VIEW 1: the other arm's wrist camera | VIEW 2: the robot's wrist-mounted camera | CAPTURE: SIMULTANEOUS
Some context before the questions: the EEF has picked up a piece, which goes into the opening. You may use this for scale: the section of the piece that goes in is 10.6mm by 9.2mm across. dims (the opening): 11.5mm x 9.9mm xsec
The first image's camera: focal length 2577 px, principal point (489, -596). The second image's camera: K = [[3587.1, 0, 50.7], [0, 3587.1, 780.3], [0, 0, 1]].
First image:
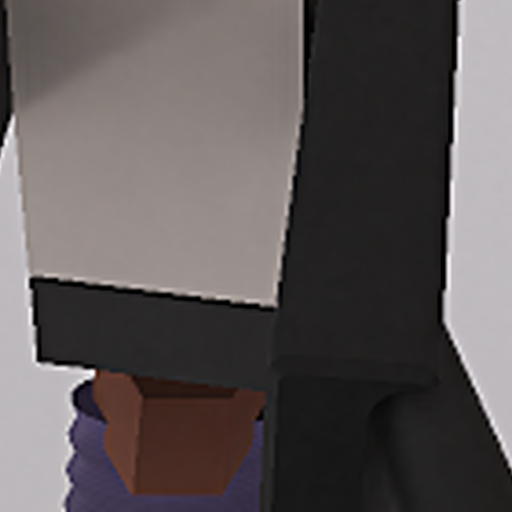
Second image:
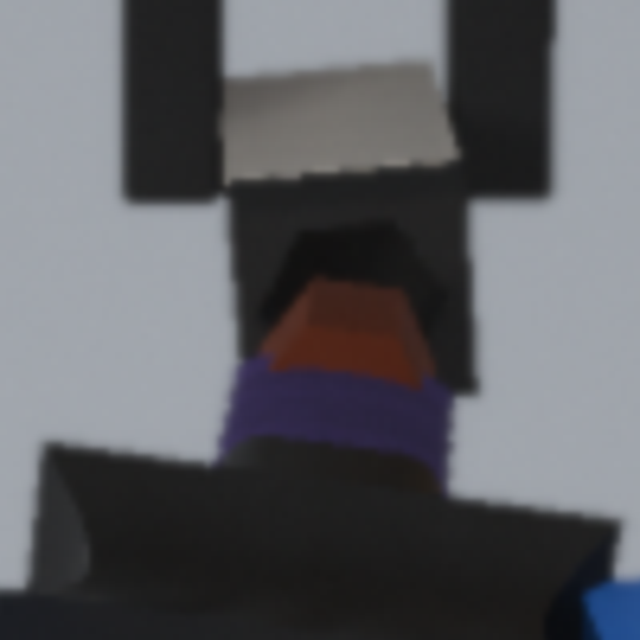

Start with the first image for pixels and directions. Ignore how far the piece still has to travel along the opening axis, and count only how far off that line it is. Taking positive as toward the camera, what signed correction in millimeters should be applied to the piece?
+1.1 mm

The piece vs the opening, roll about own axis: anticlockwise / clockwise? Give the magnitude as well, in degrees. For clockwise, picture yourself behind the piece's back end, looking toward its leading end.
Clockwise, 11 degrees

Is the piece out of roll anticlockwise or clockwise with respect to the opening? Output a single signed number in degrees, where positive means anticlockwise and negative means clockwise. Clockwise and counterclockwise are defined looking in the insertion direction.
-11

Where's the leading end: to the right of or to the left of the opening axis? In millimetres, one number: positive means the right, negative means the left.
-0.4

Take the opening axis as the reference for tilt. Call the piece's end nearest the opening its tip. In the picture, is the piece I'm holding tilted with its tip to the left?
No

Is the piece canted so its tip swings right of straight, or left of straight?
Right

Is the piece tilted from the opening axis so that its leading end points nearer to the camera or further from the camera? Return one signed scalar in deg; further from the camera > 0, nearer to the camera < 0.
-1
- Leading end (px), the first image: (188, 331)
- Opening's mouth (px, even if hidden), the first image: (194, 282)
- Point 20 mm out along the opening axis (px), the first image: (201, 483)
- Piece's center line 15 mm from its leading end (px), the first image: (172, 474)
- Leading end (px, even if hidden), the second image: (348, 354)
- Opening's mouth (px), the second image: (354, 307)
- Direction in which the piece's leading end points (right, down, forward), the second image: [0.12, -0.42, 0.90]
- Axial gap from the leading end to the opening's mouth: 6.1 mm
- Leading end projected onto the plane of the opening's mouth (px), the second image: (344, 323)
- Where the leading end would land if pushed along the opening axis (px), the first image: (185, 266)

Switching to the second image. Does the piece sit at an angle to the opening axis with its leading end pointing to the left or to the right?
Right

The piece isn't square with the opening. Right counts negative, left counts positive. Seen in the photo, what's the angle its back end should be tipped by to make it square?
-5°
